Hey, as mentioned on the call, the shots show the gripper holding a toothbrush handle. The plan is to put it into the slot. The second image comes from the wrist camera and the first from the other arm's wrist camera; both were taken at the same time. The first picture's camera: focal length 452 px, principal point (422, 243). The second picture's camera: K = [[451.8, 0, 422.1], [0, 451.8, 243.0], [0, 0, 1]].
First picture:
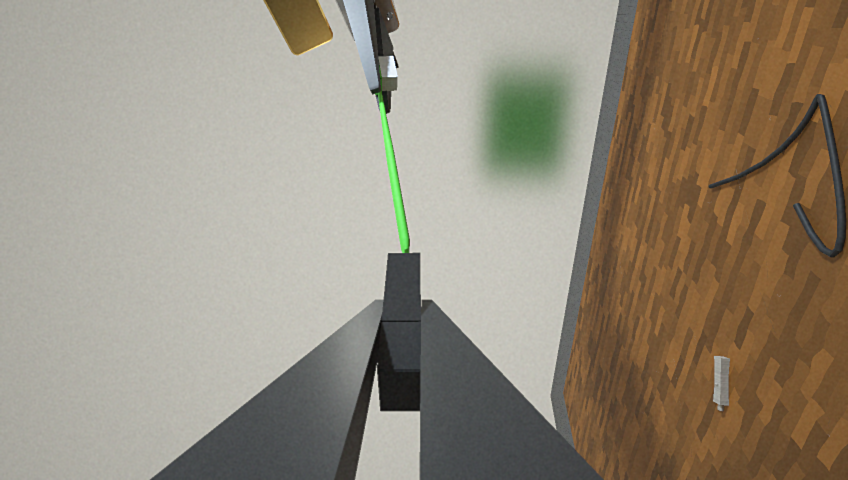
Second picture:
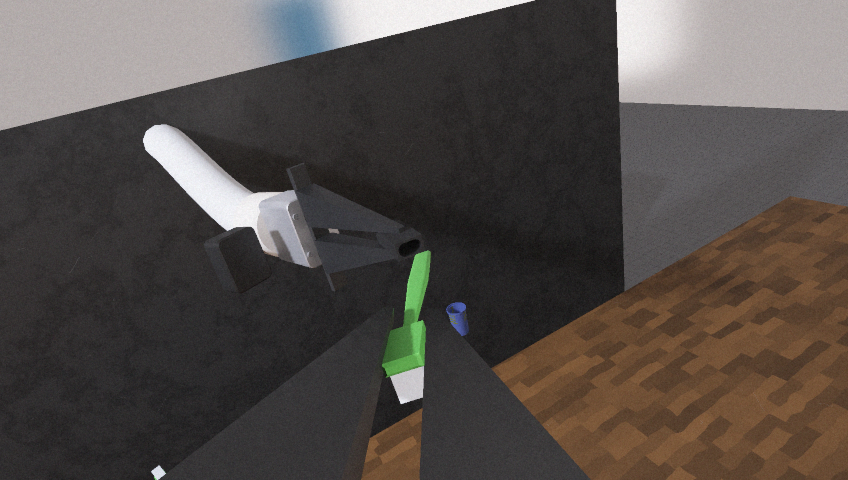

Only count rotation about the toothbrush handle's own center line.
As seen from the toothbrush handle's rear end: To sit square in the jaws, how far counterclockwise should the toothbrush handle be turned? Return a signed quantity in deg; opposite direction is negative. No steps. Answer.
-20.6
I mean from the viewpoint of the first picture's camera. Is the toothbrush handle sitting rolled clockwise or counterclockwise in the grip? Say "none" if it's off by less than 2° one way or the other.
clockwise
